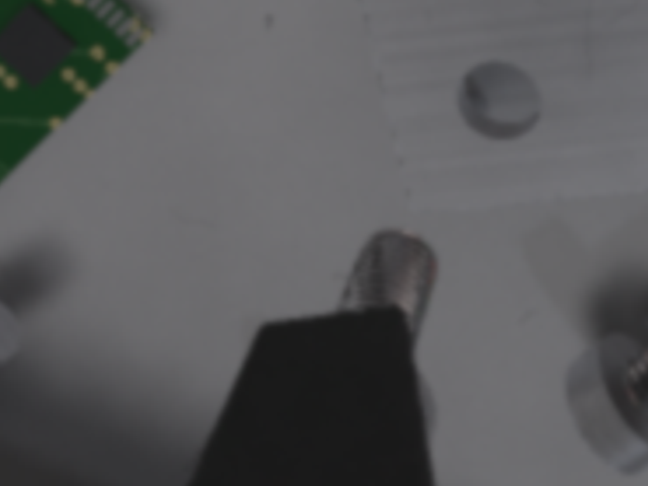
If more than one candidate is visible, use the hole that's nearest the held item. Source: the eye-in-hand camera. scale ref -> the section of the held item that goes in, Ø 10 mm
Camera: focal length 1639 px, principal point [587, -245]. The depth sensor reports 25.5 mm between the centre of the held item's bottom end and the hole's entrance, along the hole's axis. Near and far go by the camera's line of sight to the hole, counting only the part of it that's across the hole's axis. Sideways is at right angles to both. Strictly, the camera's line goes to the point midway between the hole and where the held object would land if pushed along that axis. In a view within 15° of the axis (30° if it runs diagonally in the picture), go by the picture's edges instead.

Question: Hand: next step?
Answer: Swing the held item's rear end 2° left and 3° away from the camera, pivoting on its leading end. Move the held item 3.5 mm right and 10.7 mm toward the camera. Then slide it straight in.

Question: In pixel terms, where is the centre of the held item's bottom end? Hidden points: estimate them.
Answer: [399, 263]

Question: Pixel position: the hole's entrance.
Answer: [499, 101]

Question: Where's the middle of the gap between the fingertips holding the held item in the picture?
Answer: [349, 421]

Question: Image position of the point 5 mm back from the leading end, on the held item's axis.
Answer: [390, 286]

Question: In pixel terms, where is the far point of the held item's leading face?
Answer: [385, 295]

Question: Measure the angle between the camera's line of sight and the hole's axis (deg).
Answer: 30°

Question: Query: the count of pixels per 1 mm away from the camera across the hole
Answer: 6.7

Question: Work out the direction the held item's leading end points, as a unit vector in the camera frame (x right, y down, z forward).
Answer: [0.08, -0.24, 0.97]

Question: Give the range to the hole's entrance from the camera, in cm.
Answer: 22.2 cm

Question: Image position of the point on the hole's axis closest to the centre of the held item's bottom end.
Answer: [456, 204]

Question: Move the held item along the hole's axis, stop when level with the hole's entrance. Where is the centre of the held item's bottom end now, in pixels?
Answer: [447, 155]
